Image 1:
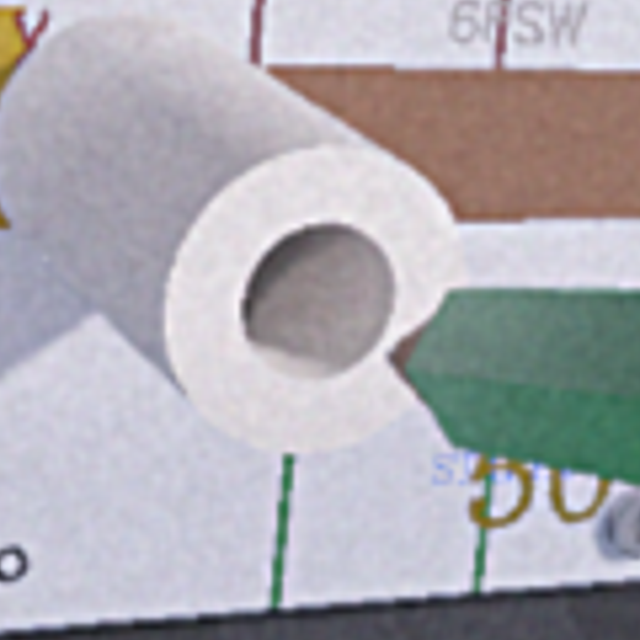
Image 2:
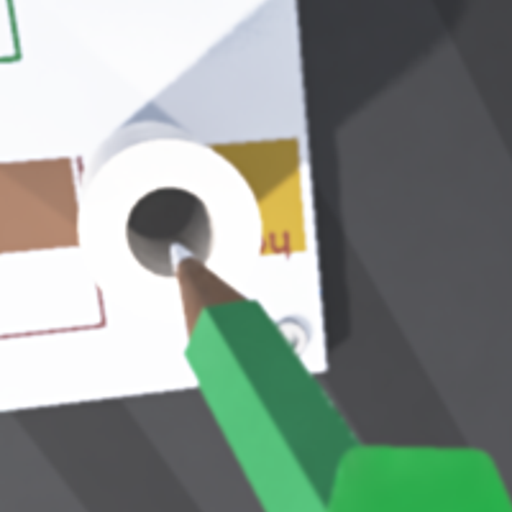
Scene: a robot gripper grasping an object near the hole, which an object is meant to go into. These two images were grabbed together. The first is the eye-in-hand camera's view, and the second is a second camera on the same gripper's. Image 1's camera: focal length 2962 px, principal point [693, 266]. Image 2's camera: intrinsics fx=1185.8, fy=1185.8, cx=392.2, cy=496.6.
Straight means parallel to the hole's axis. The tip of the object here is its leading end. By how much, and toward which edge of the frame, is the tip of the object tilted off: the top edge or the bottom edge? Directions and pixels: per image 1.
18° toward the bottom edge
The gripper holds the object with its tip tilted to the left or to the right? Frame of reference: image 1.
The tip is tilted to the right.
